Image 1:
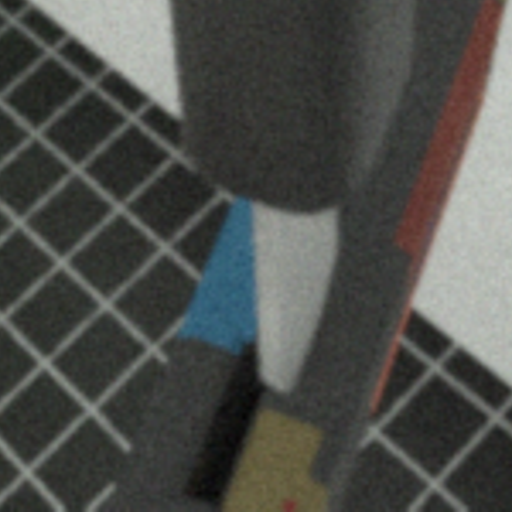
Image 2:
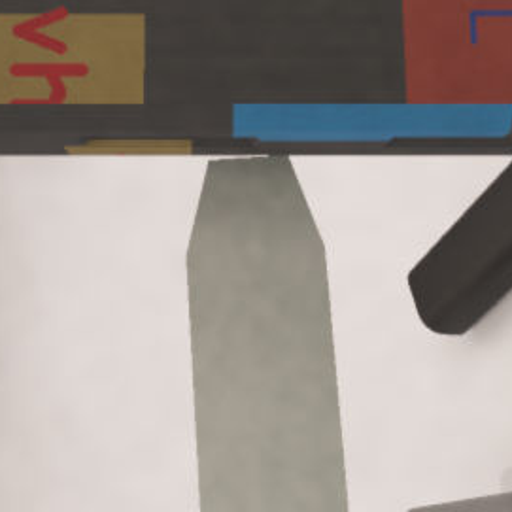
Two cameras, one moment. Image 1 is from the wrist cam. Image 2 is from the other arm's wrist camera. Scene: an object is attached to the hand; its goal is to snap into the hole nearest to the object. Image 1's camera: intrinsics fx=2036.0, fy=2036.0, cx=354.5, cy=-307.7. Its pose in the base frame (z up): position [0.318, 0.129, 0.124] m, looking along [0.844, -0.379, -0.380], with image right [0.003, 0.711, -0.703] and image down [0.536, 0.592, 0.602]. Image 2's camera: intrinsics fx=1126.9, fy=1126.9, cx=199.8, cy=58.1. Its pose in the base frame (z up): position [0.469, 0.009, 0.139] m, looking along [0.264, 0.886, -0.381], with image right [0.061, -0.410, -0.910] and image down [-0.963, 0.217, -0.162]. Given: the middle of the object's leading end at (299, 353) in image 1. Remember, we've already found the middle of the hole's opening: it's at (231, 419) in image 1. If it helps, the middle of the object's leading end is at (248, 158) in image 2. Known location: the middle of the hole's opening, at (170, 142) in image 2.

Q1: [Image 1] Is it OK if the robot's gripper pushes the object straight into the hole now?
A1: Not yet. Tilt the object's rear end 4 degrees towards the camera, pivoting on its leading end. Shift the object 5.3 mm left and 5.1 mm towards the camera. Then push it straight in.
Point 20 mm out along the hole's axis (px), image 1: (230, 340)
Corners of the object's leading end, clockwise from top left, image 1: (310, 313), (319, 317), (289, 394), (279, 390)
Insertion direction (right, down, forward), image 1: [-0.04, 0.58, 0.82]
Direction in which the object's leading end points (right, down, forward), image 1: [-0.02, 0.63, 0.77]
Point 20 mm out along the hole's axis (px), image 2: (168, 393)
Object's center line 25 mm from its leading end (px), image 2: (270, 467)
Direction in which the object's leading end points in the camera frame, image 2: [-0.06, -0.96, 0.28]
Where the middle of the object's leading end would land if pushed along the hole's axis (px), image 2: (248, 148)
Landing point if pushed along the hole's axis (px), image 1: (299, 356)
